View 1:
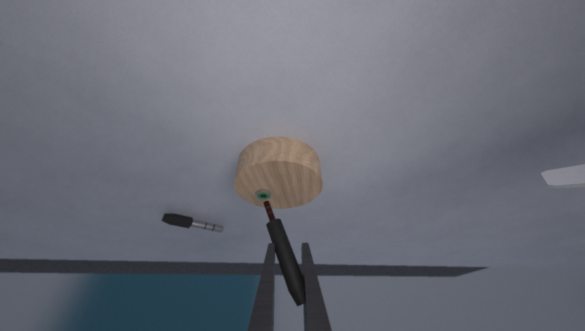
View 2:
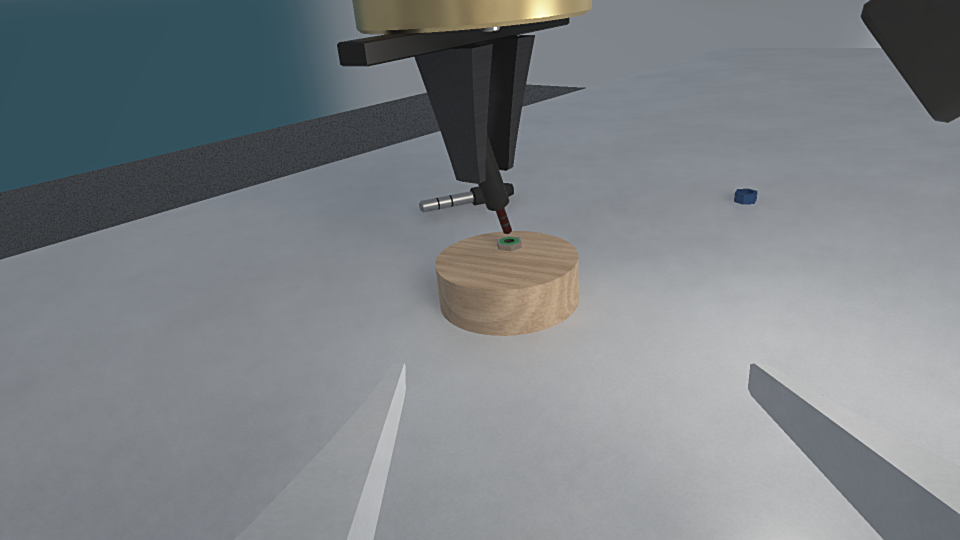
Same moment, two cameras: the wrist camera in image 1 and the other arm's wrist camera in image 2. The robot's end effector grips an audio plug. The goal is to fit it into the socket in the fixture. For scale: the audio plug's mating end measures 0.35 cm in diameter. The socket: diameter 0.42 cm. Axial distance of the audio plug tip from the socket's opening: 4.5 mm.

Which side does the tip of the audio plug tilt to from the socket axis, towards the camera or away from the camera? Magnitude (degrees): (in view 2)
17° away
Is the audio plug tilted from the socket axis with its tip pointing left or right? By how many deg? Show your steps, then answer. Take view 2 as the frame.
Tip at (508,232)
20 mm back along its center line: (493,190)
If it were straight, that would be at (504,181)
The difference has a component of 12.1 px left
At about 2.78 px/mm, that's 12.1 / 2.78 = 4.4 mm
Its tail end leans asin(4.4 / 20) = 13° that way, so its tip points right
So: 13° right
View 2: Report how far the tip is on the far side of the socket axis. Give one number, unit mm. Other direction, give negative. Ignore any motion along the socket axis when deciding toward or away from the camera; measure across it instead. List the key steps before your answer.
View 2: tip at (508,232), socket at (509,240)
View 1: tip at (265,201), socket at (263,196)
Let g be the gap along the axis, d the offset away from view 2's camera, and s the offset to the right in view 2
s ≈ -0.2 mm
In view 2 it looks 3.3 mm out along the axis: 0.92 g + 0.38 d = 3.3
In view 1 it looks 1.7 mm across the axis (right is positive): -0.75 d - 0.66 s = 1.7
Solving: g = 4.5 mm, d = -2.1 mm
So: -2.1
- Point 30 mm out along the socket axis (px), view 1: (259,246)
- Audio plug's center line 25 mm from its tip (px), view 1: (280,241)
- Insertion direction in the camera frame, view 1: [-0.02, -0.78, 0.62]
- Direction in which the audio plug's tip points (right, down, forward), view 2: [0.30, 0.72, 0.63]
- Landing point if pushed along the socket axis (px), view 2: (508,243)
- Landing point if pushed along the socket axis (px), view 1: (266,195)
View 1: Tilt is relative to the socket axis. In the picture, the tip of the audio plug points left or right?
left
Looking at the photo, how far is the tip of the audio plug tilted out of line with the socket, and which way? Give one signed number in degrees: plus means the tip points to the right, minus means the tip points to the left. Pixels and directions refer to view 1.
-21°
